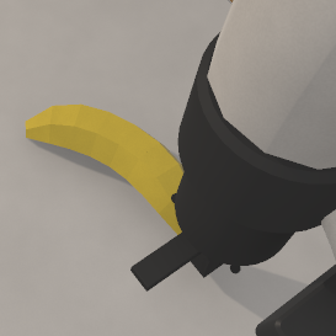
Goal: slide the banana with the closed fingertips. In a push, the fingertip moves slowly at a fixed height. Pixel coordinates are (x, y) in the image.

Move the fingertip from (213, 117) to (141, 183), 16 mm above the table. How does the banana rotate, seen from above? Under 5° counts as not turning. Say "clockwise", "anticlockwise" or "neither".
clockwise
